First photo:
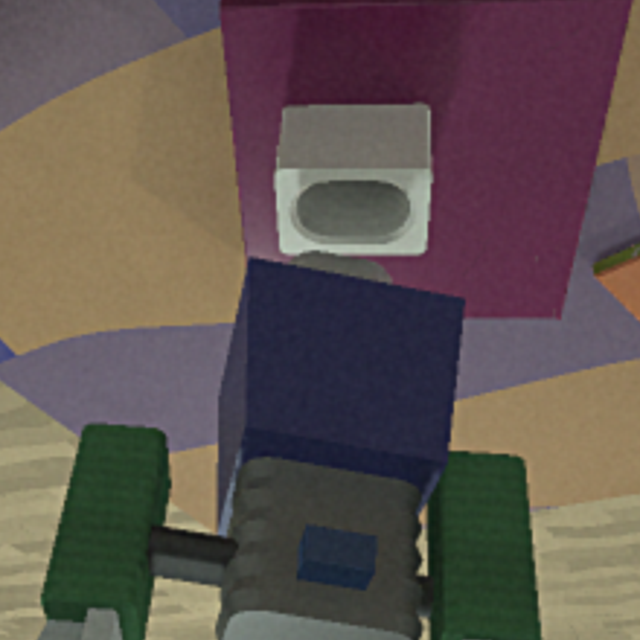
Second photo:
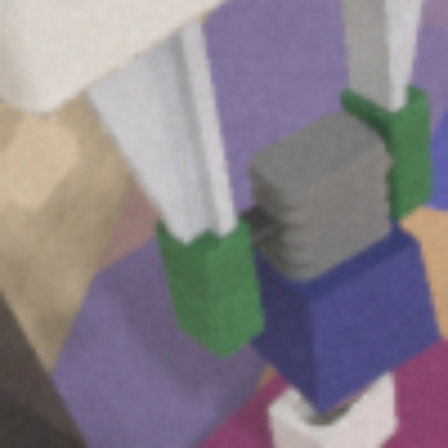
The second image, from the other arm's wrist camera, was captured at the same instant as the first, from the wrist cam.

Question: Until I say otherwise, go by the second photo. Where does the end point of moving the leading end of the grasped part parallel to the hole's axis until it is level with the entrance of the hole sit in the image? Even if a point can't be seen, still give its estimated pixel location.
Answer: (345, 412)
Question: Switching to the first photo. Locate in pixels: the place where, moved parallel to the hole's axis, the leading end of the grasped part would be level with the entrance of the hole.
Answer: (339, 241)
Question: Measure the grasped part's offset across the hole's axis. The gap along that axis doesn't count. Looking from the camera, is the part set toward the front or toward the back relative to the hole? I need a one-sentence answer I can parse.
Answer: It is set toward the back.
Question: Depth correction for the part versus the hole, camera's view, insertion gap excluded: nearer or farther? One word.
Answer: nearer
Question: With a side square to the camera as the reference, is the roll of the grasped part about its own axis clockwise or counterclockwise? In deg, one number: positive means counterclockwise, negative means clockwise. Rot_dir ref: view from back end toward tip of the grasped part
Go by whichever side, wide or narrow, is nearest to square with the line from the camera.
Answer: -11
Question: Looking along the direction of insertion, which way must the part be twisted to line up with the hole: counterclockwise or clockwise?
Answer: counterclockwise
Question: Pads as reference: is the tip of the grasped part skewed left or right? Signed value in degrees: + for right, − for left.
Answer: 0
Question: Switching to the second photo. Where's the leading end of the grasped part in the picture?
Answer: (342, 385)
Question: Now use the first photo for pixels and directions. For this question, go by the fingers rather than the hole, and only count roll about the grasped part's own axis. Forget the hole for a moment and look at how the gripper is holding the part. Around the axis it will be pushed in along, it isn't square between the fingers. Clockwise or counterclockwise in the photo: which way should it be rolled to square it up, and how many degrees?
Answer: counterclockwise, 9 degrees
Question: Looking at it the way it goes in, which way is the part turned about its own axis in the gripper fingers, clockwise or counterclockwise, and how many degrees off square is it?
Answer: 9° clockwise
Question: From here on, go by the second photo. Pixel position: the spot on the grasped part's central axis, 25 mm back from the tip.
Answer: (332, 297)
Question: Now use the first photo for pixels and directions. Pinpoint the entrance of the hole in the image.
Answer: (352, 213)
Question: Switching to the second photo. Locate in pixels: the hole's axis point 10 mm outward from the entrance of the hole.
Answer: (327, 361)
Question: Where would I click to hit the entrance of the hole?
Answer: (331, 393)
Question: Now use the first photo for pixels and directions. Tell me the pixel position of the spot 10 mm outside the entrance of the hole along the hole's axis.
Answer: (350, 258)
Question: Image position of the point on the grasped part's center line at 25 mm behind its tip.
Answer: (330, 407)
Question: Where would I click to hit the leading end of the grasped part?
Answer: (337, 278)
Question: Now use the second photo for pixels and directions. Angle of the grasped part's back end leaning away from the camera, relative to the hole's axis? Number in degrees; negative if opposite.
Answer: 0
